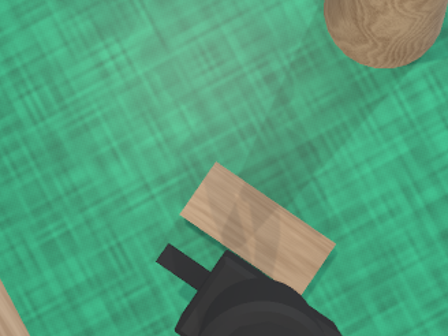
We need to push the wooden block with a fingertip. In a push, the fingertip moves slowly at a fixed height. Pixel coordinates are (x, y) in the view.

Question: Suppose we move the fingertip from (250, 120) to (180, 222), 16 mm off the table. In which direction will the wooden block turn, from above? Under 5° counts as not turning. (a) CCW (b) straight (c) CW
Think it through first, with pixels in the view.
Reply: In the view, it goes mostly down.
The center of mass is at (257, 228).
The push's line passes left of the center of mass.
Pushing down, left of the center of mass, turns it counterclockwise.
Answer: a
